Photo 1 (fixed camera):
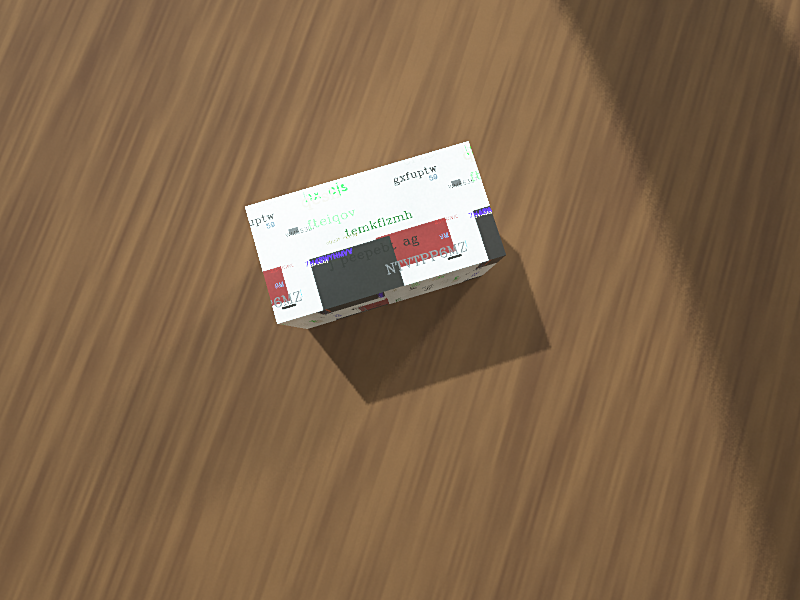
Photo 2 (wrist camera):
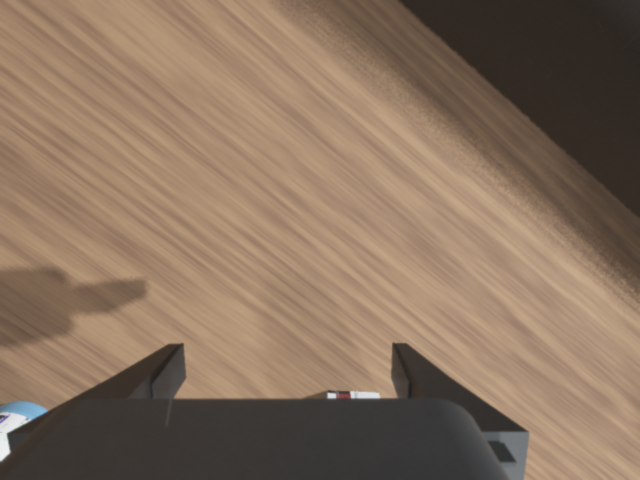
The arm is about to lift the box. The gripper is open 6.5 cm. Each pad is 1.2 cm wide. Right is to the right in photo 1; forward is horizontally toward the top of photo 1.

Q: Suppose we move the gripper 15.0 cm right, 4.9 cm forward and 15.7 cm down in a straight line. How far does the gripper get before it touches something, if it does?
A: About 18.0 cm
